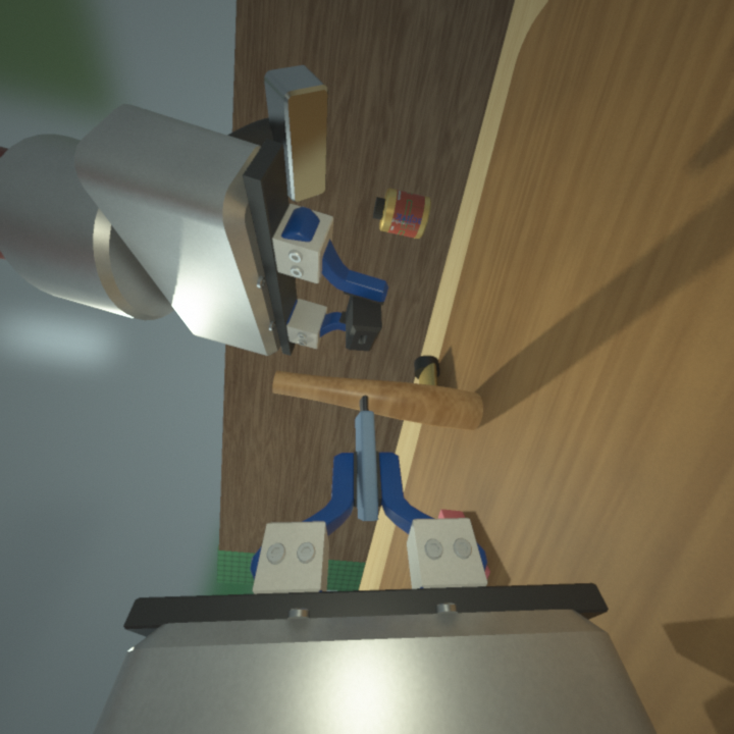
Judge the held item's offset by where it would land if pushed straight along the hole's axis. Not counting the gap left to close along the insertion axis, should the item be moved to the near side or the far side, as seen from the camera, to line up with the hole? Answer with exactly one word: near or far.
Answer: far

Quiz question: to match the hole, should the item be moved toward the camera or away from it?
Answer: Away from it

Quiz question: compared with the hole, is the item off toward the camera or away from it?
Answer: Toward it
